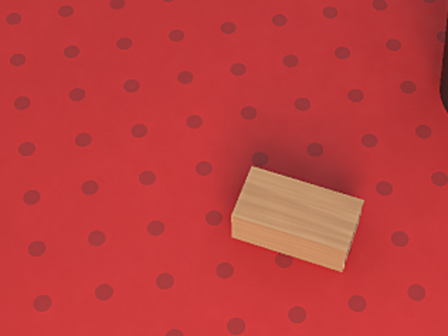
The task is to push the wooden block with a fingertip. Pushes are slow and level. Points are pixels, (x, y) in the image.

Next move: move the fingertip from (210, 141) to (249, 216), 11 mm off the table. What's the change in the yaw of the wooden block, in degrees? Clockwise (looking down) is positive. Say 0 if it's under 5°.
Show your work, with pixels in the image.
In the image, it goes mostly down.
The center of mass is at (296, 219).
The push's line passes left of the center of mass.
Pushing down, left of the center of mass, turns it counterclockwise.
Answer: -26
